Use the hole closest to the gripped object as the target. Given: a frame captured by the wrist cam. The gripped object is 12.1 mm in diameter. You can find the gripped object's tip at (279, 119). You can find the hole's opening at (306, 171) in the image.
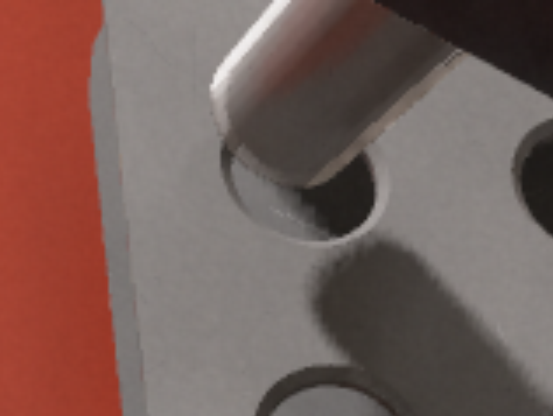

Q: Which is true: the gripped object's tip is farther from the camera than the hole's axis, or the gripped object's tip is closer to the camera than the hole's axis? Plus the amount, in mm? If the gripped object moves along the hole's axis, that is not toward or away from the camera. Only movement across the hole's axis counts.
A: closer, 1.2 mm
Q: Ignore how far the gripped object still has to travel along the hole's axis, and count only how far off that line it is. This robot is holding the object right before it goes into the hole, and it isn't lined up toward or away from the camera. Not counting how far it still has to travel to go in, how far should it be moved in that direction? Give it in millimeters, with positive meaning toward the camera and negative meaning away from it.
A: -1.2 mm
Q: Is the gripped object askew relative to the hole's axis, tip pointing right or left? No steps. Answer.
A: left
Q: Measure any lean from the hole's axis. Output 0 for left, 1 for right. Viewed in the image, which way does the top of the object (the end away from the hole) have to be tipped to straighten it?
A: 0
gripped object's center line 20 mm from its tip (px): (365, 32)
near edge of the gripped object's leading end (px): (267, 178)
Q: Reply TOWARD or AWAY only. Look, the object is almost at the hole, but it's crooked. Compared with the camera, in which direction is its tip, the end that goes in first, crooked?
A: AWAY
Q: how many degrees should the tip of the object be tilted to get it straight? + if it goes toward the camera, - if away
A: +7.8°
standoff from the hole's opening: 8.9 mm
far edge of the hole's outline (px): (316, 110)
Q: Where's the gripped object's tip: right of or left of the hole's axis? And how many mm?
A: left, 2.8 mm
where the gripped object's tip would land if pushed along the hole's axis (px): (271, 174)
